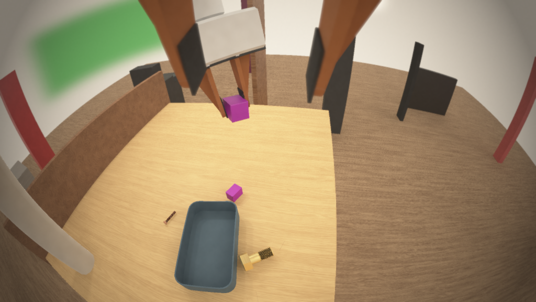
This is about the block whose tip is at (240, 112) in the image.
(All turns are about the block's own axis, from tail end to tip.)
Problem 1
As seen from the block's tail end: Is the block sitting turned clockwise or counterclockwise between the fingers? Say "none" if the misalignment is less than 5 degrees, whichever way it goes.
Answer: Counterclockwise

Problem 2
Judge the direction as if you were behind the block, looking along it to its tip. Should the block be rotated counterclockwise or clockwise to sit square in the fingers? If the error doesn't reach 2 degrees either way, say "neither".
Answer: Clockwise
